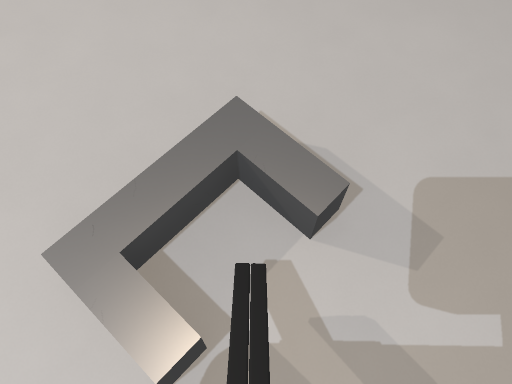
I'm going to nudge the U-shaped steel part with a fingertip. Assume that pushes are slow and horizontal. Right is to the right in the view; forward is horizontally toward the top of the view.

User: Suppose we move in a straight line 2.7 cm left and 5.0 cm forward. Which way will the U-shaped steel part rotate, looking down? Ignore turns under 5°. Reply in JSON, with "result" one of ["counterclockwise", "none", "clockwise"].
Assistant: {"result": "counterclockwise"}

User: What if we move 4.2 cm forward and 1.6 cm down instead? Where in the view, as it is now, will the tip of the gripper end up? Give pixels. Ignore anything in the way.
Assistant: (250, 180)

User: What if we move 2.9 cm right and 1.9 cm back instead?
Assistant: (347, 334)

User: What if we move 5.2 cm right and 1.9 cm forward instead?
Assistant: (405, 220)

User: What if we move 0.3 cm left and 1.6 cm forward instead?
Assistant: (242, 226)

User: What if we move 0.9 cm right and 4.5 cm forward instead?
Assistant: (276, 151)
